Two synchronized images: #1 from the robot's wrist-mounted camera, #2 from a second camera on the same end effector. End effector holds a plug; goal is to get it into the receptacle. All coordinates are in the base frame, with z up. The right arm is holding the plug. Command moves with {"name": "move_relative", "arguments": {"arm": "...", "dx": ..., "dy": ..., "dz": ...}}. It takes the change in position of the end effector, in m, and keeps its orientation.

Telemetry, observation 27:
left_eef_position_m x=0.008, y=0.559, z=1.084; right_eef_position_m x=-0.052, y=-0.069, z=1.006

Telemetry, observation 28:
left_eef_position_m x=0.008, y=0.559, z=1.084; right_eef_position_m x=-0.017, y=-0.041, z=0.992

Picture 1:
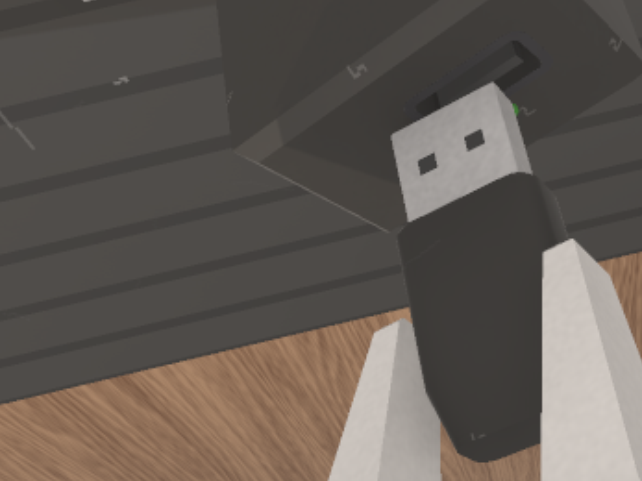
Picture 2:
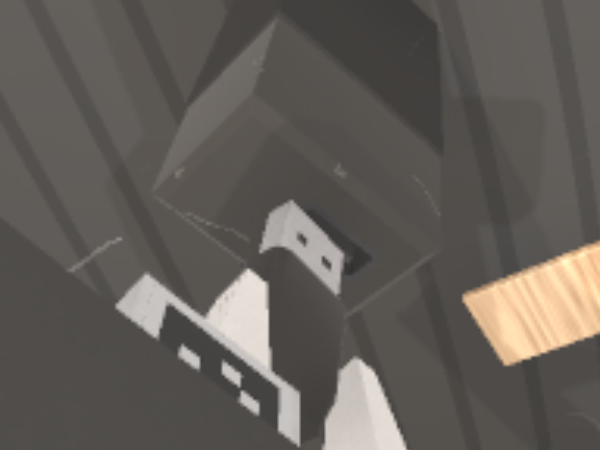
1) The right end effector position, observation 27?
x=-0.052, y=-0.069, z=1.006

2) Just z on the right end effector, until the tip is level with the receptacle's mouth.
{"name": "move_relative", "arguments": {"arm": "right", "dx": 0.000, "dy": 0.000, "dz": -0.001}}
